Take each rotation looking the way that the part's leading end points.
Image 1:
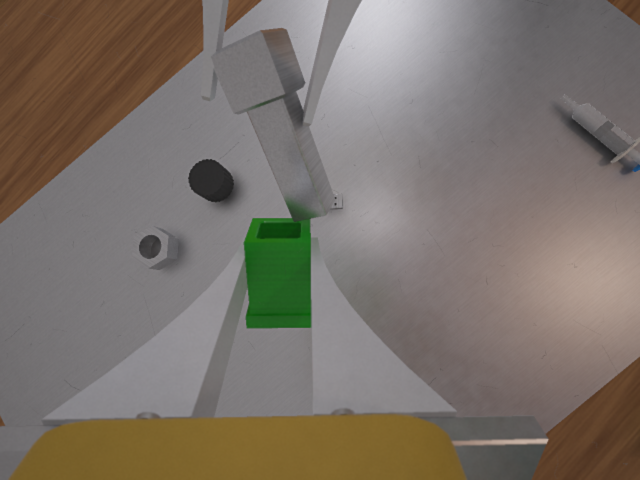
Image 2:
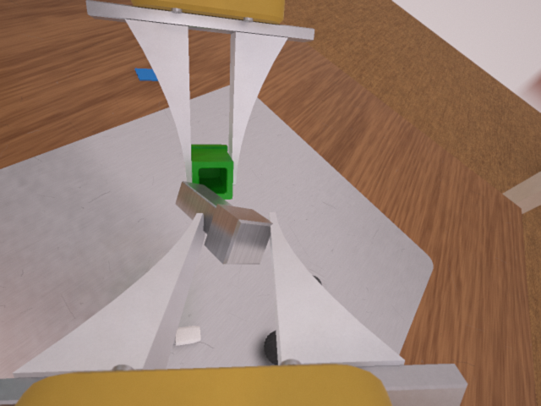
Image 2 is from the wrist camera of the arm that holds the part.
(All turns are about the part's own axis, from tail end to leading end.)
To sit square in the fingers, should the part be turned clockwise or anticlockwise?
anticlockwise
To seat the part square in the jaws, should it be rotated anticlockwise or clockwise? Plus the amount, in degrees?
anticlockwise, 24 degrees
